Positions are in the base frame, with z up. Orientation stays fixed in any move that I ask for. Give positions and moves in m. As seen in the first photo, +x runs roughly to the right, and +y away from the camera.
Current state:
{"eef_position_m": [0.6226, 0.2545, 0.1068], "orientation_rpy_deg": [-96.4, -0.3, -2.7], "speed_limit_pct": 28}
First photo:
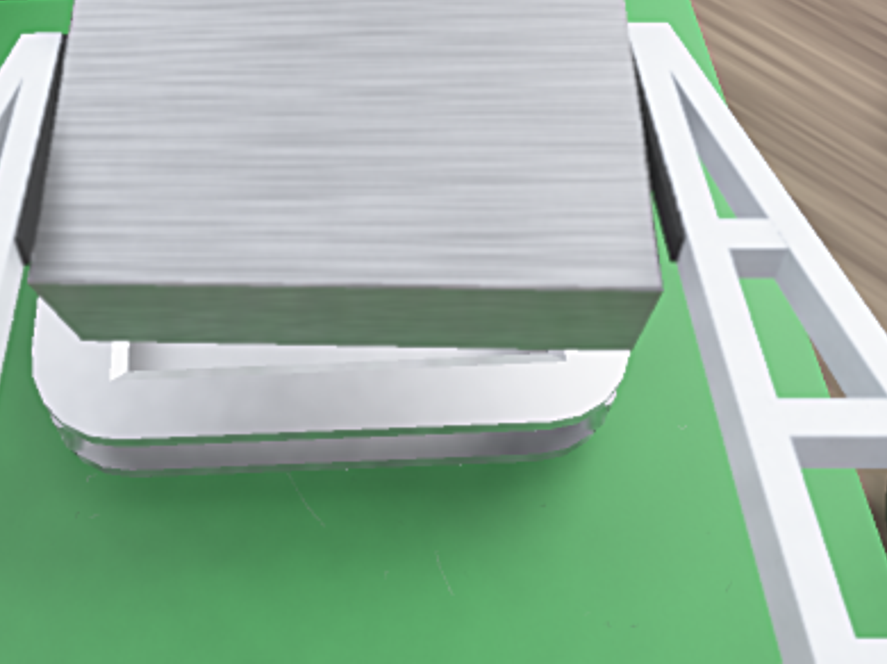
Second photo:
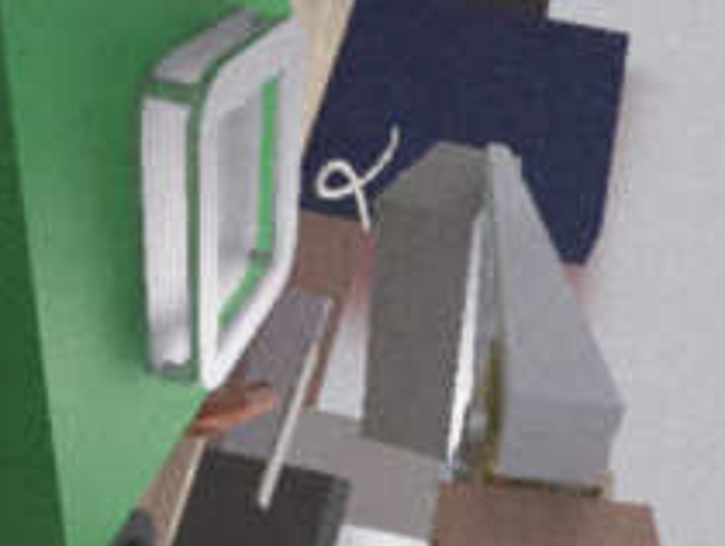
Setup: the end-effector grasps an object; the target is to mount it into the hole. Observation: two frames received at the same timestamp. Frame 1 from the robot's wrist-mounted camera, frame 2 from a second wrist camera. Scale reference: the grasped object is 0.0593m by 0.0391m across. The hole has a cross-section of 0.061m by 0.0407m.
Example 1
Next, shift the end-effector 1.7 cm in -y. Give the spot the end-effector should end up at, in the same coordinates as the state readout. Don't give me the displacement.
[0.6226, 0.2375, 0.1068]
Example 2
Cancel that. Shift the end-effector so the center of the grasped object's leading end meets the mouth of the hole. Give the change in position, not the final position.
[-0.0023, 0.0172, -0.0426]
